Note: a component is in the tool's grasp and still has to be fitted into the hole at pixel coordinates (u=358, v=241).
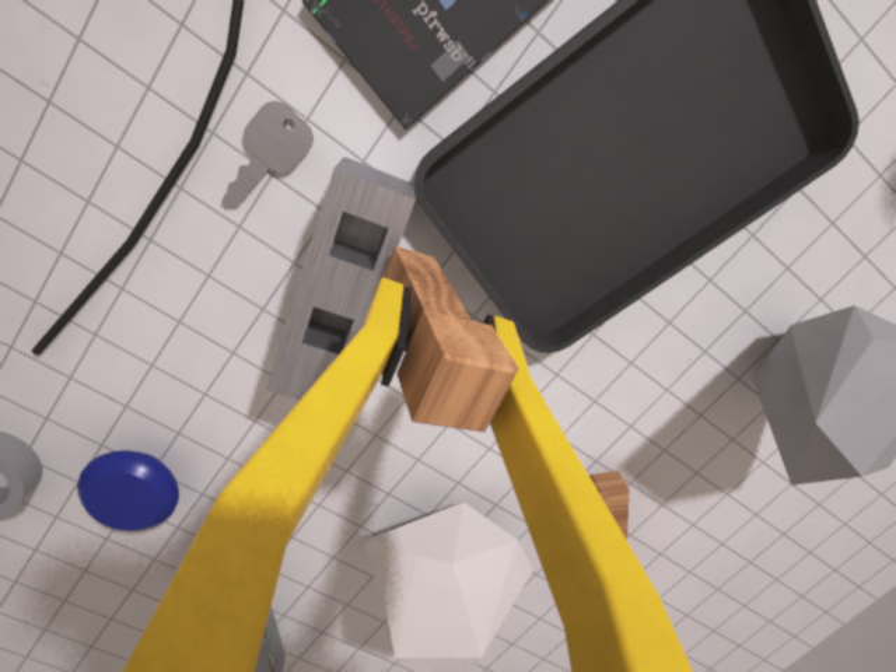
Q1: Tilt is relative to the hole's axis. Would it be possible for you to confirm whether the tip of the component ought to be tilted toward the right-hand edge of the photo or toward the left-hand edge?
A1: It ought to be tilted toward the right-hand edge.
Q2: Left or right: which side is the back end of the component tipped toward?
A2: Right
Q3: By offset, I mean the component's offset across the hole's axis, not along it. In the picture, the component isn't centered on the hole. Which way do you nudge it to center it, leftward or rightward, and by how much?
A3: Leftward, 16.0 mm
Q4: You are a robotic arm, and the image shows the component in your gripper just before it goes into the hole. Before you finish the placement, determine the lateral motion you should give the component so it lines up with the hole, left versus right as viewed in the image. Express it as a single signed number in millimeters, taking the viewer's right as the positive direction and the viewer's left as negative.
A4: -16.0 mm
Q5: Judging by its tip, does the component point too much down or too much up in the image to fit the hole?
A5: up
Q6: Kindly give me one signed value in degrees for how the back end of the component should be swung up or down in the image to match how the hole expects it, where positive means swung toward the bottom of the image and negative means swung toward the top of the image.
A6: -9°
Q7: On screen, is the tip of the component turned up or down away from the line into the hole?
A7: up
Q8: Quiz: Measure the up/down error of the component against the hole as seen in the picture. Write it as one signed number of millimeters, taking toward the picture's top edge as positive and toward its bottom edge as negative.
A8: -9.1 mm
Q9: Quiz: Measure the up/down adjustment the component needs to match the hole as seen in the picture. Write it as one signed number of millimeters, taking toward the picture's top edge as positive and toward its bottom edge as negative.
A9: +9.1 mm
